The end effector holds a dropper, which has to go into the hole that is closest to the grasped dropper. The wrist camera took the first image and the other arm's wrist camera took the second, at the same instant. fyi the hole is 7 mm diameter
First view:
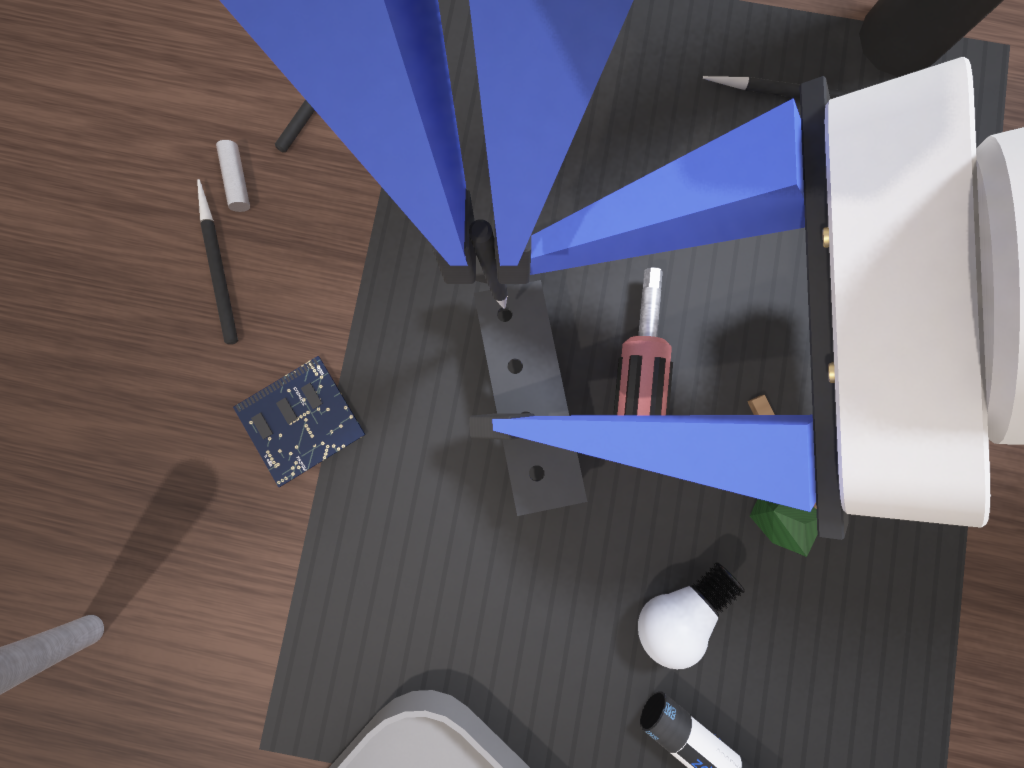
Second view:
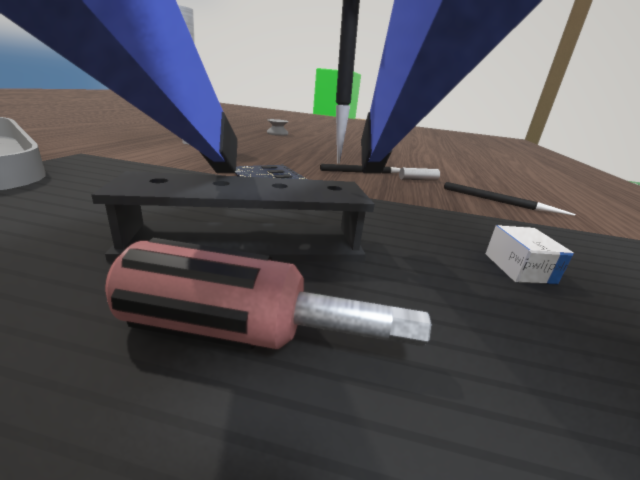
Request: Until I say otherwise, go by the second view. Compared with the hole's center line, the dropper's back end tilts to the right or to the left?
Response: left
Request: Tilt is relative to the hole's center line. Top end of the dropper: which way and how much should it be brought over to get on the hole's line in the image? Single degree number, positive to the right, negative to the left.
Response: 2°
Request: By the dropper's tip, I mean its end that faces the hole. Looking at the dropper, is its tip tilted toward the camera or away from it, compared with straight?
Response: toward
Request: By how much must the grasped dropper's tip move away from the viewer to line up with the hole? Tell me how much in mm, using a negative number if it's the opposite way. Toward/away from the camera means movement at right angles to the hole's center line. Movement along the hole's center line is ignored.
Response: +0.1
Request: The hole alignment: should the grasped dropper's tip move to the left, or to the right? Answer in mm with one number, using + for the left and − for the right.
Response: +0.5
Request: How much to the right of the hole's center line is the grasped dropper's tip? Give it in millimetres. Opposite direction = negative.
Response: +0.5
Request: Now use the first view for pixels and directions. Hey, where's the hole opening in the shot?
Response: (504, 314)
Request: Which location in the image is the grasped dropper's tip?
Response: (504, 307)
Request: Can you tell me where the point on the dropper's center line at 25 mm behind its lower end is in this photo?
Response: (499, 292)
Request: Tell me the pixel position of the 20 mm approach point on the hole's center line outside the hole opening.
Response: (503, 302)
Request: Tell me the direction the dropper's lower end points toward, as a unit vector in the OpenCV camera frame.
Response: [0.04, 0.06, 1.00]
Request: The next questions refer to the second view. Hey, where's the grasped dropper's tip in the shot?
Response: (338, 163)
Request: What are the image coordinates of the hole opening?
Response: (334, 188)
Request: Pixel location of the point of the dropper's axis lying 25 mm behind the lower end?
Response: (343, 100)
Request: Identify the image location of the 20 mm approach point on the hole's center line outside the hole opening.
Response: (339, 142)
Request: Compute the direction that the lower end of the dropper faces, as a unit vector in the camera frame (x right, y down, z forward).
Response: [-0.06, 0.92, 0.40]
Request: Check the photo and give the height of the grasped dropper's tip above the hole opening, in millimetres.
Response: 11.2
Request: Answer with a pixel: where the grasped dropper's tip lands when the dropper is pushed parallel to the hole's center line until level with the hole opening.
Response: (335, 188)
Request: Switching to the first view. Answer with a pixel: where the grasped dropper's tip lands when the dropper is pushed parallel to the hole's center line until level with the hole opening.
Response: (505, 313)
